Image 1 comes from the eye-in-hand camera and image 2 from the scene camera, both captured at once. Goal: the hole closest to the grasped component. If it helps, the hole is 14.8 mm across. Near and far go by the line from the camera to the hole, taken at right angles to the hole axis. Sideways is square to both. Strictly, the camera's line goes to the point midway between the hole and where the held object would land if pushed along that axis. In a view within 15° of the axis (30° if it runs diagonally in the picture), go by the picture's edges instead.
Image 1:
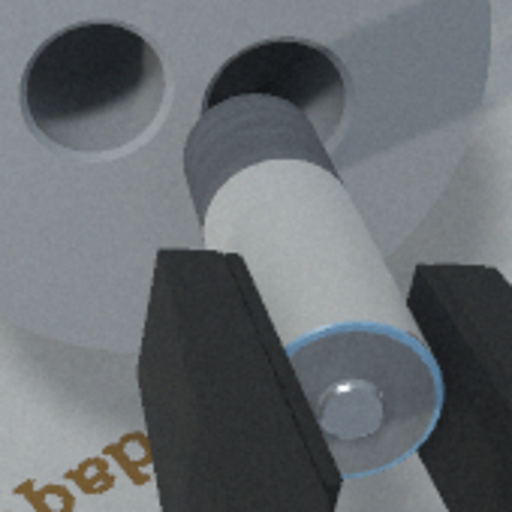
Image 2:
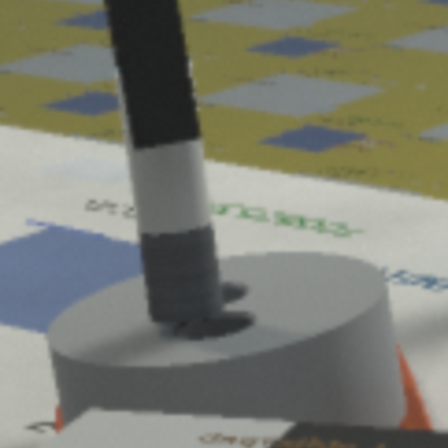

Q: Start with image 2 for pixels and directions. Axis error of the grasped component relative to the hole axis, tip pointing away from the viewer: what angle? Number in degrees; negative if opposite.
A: -4
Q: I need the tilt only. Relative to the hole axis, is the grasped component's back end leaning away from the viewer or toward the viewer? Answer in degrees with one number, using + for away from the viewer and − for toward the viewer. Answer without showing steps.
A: +4
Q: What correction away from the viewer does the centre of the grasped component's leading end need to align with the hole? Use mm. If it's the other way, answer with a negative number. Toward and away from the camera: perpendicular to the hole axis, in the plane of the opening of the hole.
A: -2.4
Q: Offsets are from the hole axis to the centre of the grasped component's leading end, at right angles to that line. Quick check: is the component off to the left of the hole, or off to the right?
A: It's off to the left.
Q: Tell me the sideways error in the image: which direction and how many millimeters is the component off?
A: Left, 4.7 mm
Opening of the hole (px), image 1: [277, 109]
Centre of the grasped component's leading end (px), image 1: [250, 155]
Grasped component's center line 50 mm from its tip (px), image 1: [349, 404]
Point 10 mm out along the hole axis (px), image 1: [301, 148]
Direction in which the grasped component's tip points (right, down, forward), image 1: [0.07, -0.42, 0.90]
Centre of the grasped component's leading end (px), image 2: [187, 315]
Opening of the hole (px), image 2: [214, 325]
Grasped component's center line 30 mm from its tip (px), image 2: [166, 165]
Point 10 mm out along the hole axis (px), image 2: [206, 276]
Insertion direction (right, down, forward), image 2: [0.10, 0.95, 0.28]
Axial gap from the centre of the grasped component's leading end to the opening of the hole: 2.0 mm
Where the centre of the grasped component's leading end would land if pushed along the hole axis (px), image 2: [189, 325]
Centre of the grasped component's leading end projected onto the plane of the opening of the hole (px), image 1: [245, 147]
